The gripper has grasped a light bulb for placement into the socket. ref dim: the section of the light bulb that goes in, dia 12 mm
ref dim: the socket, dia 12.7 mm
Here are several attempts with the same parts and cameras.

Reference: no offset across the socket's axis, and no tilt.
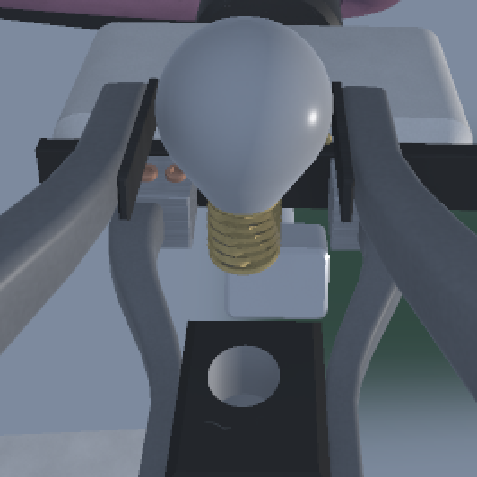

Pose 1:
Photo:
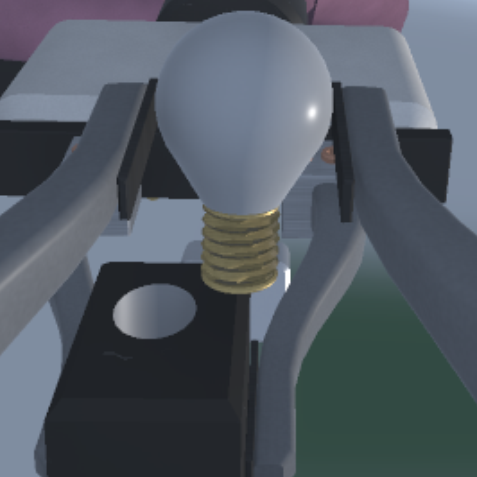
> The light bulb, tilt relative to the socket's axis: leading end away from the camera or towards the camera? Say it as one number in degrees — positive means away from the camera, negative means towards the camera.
-10
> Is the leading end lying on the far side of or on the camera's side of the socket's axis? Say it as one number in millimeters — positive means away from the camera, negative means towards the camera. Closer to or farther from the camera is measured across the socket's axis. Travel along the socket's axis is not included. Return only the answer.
-2.3
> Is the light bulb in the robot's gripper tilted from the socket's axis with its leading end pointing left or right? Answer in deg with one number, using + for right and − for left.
-2

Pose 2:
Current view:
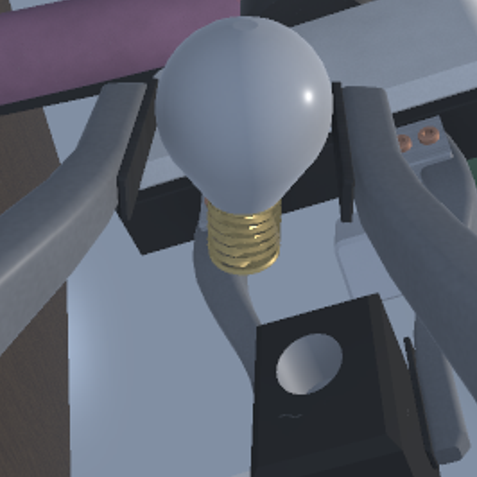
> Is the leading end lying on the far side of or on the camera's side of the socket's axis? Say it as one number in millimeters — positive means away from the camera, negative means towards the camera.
-4.5
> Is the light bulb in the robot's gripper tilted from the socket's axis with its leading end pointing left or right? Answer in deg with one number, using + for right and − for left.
-19

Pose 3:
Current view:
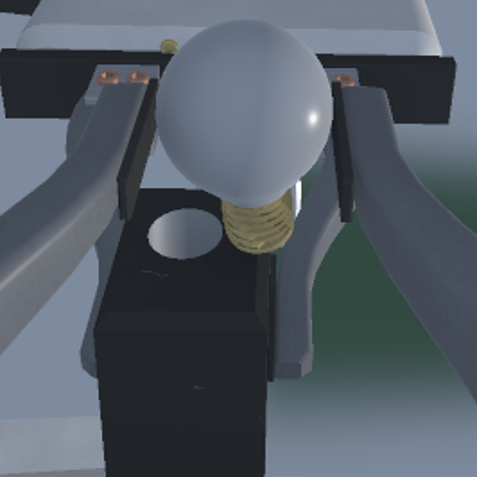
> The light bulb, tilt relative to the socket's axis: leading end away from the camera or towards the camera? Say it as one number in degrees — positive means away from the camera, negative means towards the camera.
12
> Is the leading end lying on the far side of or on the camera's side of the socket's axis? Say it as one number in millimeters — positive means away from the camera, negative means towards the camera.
-1.6
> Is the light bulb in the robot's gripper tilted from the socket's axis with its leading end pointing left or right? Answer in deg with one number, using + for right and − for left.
6

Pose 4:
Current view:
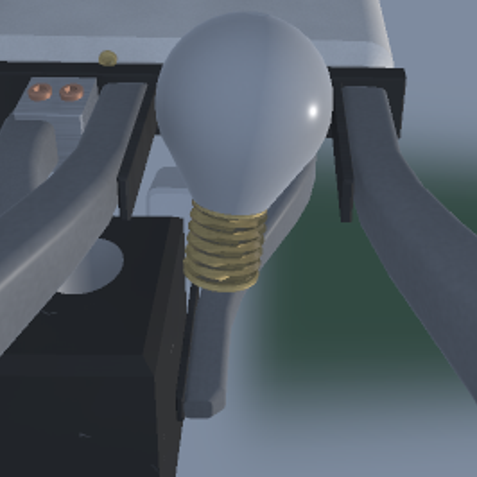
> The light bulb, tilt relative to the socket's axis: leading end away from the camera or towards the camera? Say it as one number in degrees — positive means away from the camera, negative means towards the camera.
-15
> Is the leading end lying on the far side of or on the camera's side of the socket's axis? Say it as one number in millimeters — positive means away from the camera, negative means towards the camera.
-9.9
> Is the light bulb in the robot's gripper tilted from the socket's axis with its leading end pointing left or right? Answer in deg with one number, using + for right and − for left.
-10

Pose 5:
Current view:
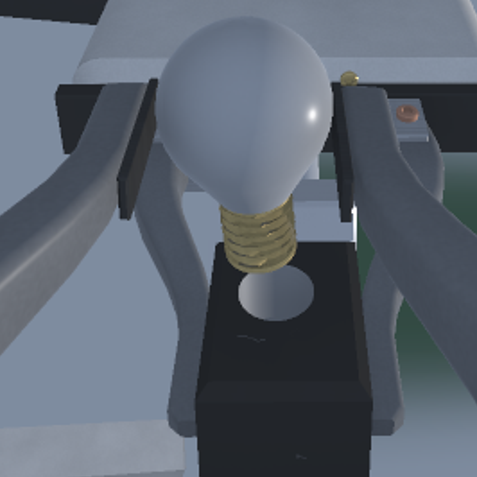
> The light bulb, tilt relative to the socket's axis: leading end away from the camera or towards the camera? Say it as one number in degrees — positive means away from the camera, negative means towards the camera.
0
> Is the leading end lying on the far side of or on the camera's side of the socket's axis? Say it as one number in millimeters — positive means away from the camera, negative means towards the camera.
0.3
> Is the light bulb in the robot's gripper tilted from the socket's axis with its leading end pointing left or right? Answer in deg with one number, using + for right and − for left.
4

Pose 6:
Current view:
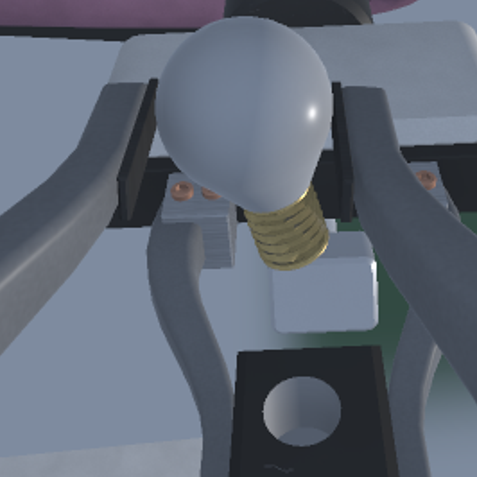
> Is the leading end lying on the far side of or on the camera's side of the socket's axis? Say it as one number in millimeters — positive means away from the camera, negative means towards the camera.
9.6
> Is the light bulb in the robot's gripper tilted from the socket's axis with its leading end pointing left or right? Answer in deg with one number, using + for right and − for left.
14

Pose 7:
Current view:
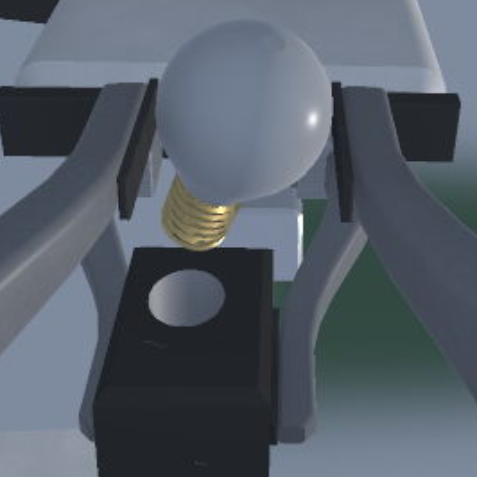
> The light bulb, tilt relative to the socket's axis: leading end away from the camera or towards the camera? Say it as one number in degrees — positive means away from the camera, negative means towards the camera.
14
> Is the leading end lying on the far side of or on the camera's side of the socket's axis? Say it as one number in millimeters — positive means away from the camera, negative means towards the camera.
4.7
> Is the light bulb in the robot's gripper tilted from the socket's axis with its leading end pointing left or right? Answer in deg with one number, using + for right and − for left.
-17
